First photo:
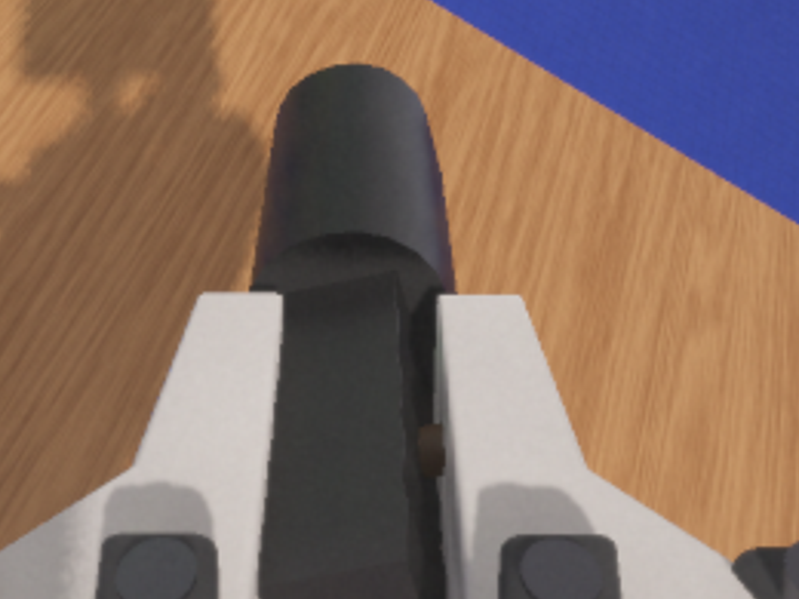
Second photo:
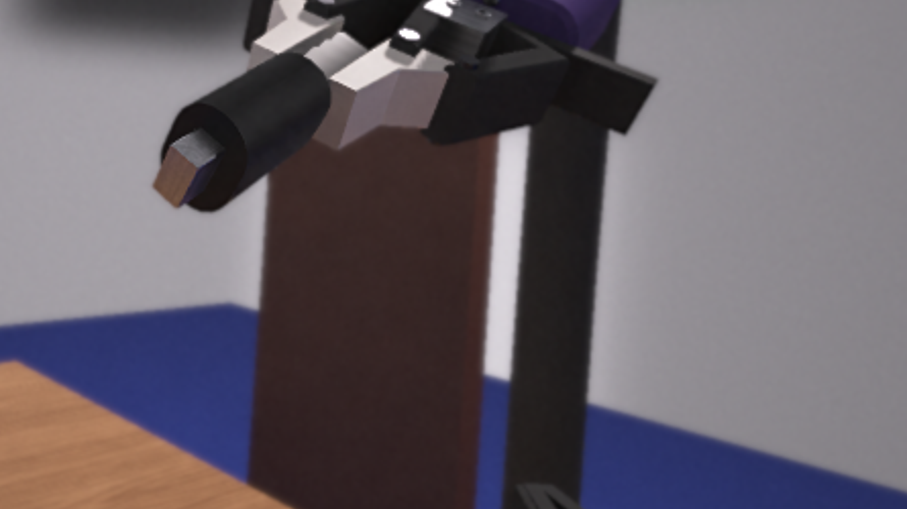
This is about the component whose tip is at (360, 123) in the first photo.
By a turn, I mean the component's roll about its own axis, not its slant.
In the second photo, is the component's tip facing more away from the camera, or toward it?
toward

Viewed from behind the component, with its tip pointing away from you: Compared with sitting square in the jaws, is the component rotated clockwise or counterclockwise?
counterclockwise
